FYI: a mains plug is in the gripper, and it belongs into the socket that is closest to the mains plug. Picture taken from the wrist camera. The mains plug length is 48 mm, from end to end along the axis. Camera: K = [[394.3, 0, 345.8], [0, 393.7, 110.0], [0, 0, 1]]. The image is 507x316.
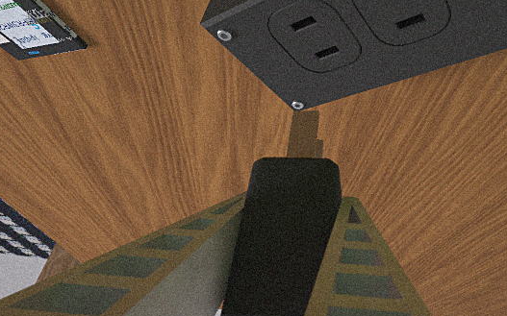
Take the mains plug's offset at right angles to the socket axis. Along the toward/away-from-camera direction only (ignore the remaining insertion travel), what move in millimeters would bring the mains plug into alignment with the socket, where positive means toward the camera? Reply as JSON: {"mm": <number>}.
{"mm": 3.2}
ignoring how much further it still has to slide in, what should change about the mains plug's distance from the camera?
make it closer
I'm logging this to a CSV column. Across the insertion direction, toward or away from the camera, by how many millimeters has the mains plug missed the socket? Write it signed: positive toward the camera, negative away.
-3.2
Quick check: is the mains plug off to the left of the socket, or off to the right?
It's off to the right.
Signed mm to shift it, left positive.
2.2 mm
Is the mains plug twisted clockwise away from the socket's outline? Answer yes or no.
Yes
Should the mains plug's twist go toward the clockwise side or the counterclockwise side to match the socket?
counterclockwise
